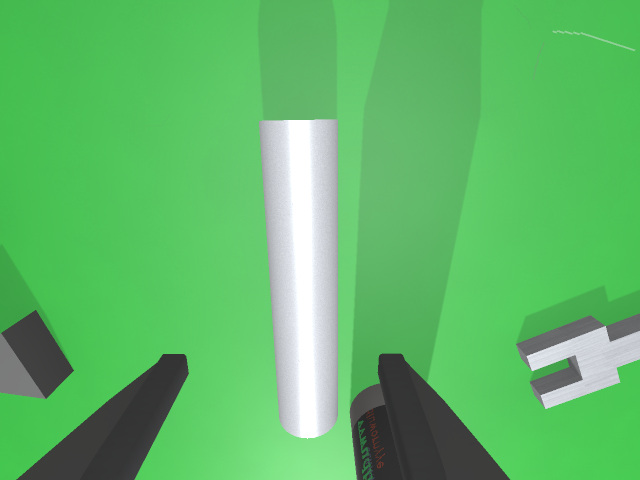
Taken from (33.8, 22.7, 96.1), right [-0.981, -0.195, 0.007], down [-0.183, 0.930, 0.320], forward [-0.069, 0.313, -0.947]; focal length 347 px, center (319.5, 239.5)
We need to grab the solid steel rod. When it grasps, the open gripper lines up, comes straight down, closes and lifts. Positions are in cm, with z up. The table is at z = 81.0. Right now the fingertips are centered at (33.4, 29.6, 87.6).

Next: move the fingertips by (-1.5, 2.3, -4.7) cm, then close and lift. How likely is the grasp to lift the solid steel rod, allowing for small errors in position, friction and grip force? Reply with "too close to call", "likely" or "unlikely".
too close to call

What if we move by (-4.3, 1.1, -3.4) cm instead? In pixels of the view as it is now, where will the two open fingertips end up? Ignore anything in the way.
(321, 347) and (458, 347)

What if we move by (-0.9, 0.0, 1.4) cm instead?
(203, 404) and (419, 403)

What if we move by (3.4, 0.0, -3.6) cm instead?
(132, 288) and (276, 288)

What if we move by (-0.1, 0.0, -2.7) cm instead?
(216, 316) and (368, 316)

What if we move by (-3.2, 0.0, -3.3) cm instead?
(299, 320) and (441, 320)

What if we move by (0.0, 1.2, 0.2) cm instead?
(182, 400) and (369, 400)
